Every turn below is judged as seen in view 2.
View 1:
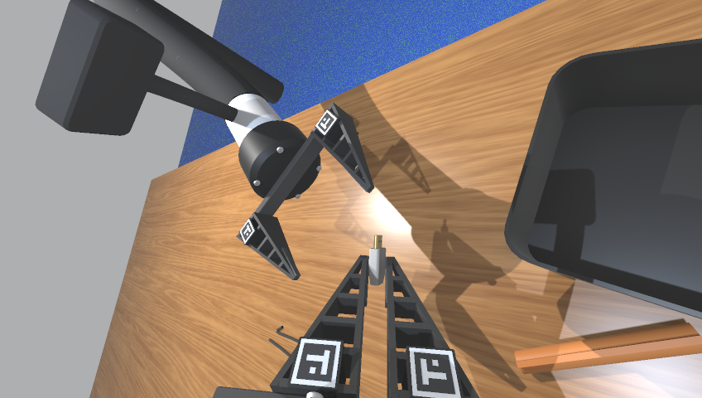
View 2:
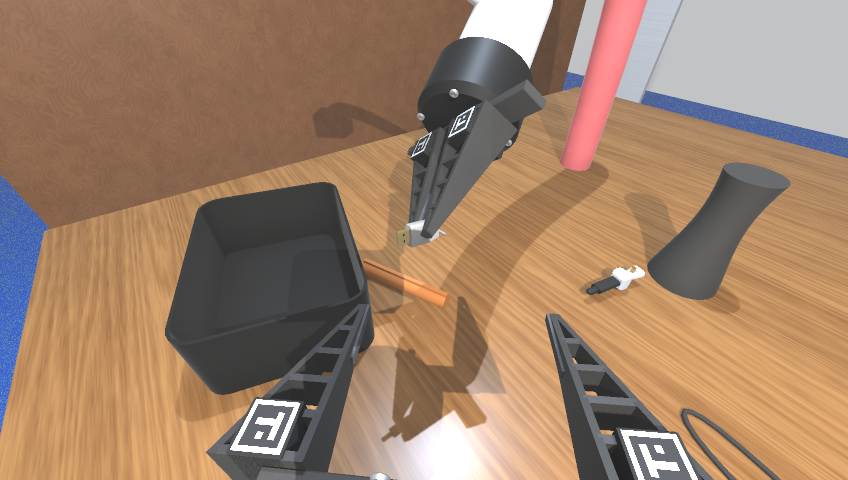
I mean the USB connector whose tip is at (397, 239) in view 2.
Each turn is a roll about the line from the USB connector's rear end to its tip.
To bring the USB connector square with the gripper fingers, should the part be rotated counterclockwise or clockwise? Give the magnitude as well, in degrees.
Counterclockwise, 20.2 deg
